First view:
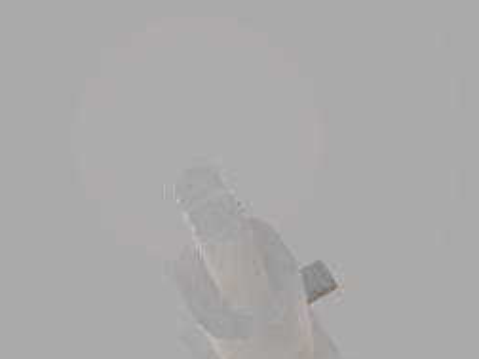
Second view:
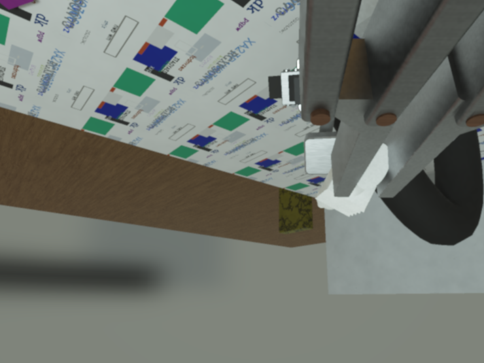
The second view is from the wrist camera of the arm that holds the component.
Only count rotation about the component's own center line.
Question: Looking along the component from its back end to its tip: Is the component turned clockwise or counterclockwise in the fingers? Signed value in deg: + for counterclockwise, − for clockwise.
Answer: -28

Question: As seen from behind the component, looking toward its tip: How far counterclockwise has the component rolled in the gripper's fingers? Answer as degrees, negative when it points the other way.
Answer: -28

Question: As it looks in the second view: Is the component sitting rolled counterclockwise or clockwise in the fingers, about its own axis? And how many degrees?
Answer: 28° clockwise

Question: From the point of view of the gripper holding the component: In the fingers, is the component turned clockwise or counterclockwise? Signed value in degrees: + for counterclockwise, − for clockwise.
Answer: -28
